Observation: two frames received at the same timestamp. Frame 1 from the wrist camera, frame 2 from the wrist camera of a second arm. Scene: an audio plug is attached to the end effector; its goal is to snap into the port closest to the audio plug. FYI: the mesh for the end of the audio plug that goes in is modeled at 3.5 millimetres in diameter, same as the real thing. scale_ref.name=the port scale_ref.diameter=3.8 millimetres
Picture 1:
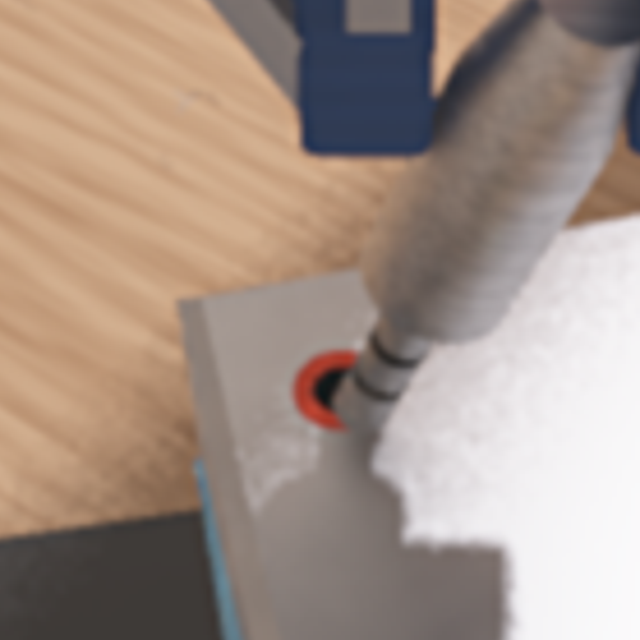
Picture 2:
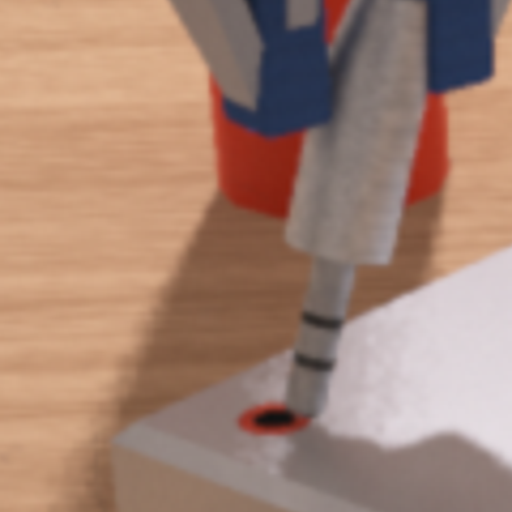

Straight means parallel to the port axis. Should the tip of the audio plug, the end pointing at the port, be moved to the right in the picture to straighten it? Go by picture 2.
Yes

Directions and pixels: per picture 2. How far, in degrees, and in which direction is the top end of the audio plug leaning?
16° to the right

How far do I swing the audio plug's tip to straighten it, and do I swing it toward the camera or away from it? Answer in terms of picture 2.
9°, away from the camera

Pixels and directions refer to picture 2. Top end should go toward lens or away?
toward

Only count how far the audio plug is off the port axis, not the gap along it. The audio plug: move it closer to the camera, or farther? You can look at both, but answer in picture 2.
Farther
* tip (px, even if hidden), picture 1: [358, 414]
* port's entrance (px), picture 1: [341, 390]
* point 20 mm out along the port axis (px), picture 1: [334, 172]
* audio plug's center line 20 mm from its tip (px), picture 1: [474, 210]
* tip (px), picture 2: [302, 413]
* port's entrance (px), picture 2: [274, 419]
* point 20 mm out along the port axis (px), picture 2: [257, 191]
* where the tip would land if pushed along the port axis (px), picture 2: [303, 426]
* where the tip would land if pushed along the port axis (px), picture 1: [358, 424]
